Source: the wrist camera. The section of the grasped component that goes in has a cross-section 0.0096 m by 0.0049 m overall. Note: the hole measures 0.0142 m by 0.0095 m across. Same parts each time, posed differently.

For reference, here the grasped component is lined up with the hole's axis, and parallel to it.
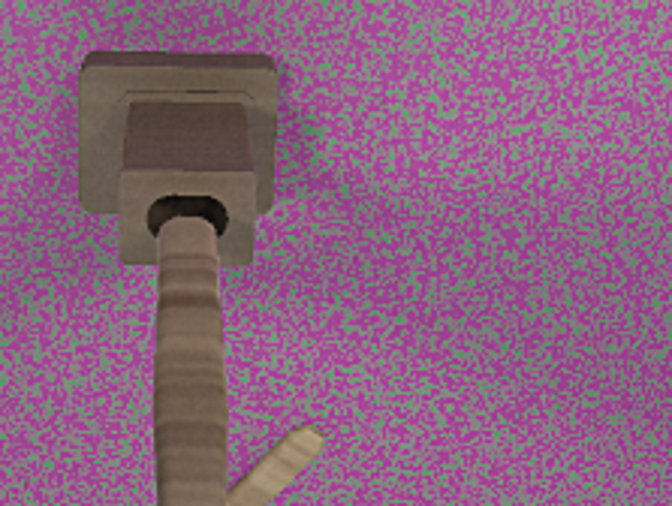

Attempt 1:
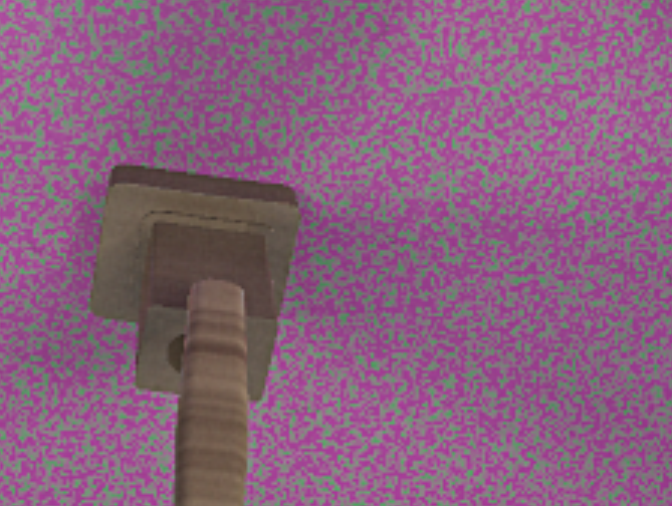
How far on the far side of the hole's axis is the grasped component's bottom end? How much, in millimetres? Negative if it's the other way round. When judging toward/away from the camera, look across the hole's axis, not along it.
-15
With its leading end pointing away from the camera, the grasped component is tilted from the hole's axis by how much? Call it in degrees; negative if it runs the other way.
+7
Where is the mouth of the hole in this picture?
[206, 355]
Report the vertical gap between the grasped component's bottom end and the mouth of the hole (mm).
1 mm

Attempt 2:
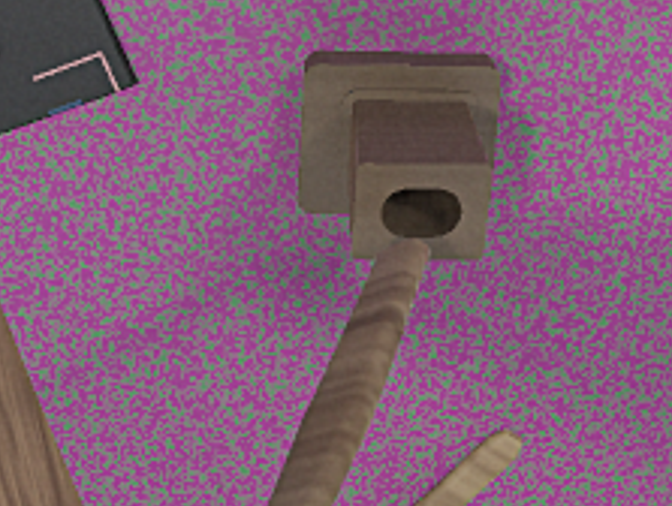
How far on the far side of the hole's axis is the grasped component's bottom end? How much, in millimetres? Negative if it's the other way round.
+4
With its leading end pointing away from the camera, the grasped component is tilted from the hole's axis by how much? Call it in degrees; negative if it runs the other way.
+3
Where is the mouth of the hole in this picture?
[421, 213]
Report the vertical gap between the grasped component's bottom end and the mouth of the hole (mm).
5 mm

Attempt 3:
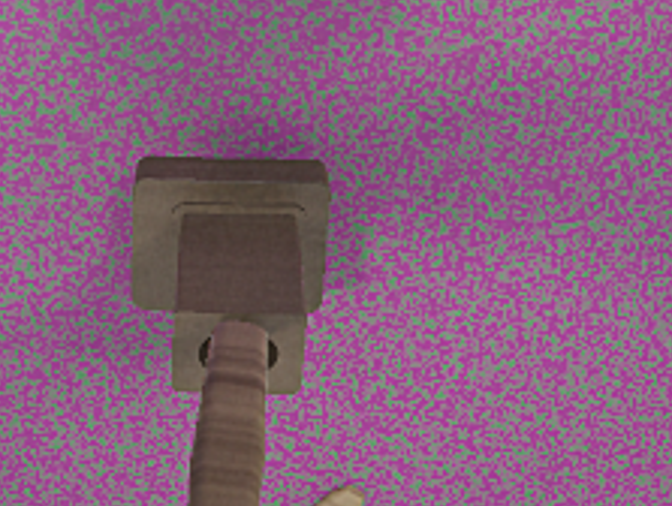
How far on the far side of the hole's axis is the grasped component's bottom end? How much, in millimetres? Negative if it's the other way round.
-6
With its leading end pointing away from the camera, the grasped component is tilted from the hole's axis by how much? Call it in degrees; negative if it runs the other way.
+17
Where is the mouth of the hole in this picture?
[238, 354]
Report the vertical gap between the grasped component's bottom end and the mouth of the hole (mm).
1 mm

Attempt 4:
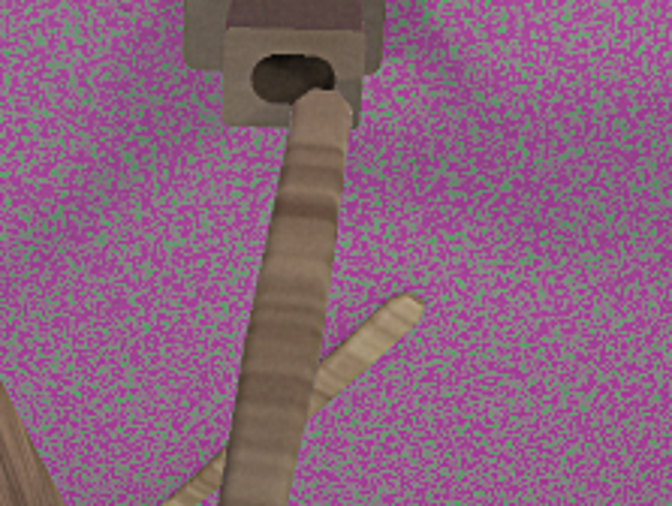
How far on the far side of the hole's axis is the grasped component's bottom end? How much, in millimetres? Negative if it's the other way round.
0
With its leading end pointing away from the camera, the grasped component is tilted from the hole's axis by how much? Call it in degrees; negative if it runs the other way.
-7
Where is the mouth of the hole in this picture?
[293, 79]
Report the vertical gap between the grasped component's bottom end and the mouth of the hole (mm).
6 mm
